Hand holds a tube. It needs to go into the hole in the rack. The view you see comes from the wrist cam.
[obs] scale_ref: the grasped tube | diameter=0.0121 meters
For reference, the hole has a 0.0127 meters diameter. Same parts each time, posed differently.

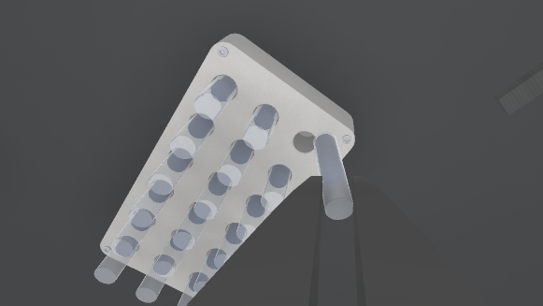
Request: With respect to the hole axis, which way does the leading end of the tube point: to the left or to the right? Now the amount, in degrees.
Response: left, 9°

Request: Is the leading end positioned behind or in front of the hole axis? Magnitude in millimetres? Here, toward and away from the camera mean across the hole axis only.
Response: in front, 8 mm
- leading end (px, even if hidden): x=324, y=140
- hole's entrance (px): x=304, y=142
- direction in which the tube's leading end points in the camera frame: [-0.14, -0.62, 0.77]

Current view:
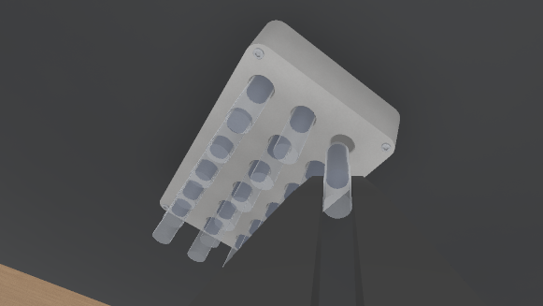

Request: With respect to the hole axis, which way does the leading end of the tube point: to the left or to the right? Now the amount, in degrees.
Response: left, 8°

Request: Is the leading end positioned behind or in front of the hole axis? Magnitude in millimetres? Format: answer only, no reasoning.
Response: behind, 2 mm
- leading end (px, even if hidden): x=337, y=151
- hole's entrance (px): x=342, y=145
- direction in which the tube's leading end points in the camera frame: [0.00, -0.50, 0.86]

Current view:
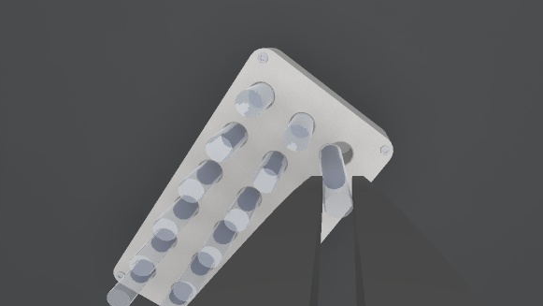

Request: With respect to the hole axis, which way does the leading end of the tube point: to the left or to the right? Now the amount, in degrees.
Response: left, 5°

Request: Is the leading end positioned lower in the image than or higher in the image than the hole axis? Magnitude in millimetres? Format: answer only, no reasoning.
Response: higher, 1 mm
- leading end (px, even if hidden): x=329, y=153
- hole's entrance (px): x=340, y=154
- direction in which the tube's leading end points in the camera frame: [-0.08, -0.49, 0.87]

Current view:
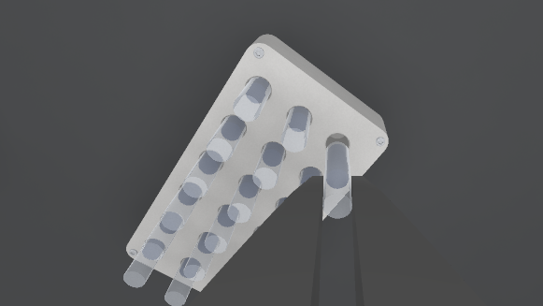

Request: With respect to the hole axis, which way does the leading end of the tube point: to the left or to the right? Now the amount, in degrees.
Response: 0°

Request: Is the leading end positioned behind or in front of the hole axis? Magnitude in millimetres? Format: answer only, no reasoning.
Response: 0 mm
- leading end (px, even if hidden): x=337, y=151
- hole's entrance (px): x=337, y=144
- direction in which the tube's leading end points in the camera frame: [0.00, -0.50, 0.86]

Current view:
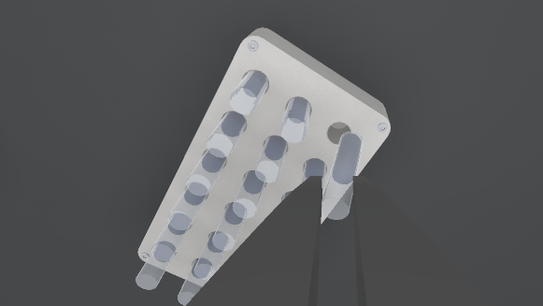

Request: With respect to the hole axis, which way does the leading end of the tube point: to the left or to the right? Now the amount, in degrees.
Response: right, 10°

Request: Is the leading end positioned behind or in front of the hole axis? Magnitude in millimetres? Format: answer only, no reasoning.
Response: 0 mm
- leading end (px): x=351, y=140
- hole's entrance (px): x=339, y=134
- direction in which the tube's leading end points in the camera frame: [0.16, -0.63, 0.76]

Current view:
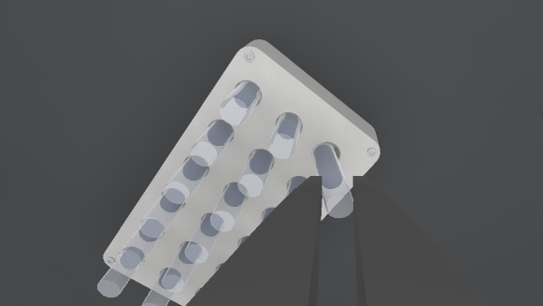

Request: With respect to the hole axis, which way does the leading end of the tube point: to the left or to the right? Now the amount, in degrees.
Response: left, 9°

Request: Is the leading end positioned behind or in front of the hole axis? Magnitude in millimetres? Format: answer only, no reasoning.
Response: in front, 1 mm
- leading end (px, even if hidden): x=322, y=152
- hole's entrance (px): x=327, y=154
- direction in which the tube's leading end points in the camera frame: [-0.16, -0.49, 0.86]

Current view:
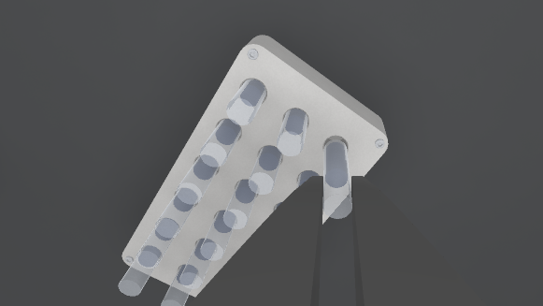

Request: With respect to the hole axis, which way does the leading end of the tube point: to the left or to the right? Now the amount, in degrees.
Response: left, 1°

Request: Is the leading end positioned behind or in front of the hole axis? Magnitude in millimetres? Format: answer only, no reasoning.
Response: 0 mm
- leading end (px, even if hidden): x=335, y=149
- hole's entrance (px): x=335, y=147
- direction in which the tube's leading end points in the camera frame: [-0.02, -0.53, 0.85]

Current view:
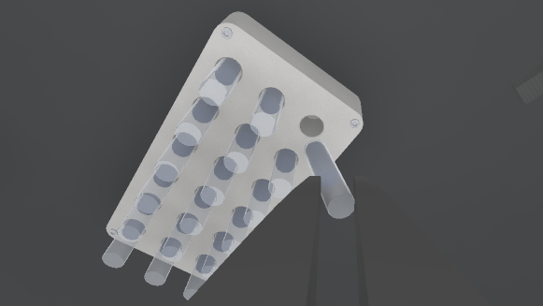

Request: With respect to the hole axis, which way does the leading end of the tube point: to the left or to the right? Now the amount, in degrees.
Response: left, 14°

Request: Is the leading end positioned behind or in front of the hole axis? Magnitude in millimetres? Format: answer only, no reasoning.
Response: behind, 6 mm
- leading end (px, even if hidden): x=314, y=149
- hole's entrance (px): x=311, y=126
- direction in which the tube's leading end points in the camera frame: [-0.25, -0.53, 0.81]
